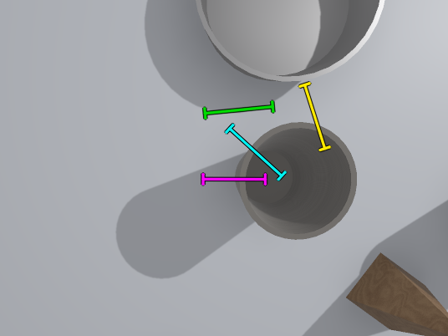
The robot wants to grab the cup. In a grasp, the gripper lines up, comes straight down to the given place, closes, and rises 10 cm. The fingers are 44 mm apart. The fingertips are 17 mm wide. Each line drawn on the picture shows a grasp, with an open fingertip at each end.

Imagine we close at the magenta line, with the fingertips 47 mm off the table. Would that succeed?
Yes.
